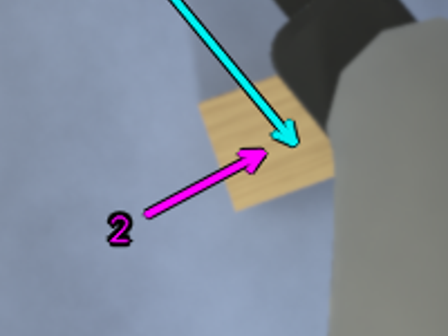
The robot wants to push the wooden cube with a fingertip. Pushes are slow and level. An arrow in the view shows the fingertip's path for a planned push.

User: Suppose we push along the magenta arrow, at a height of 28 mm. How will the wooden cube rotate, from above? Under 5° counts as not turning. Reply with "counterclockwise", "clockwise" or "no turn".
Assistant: counterclockwise
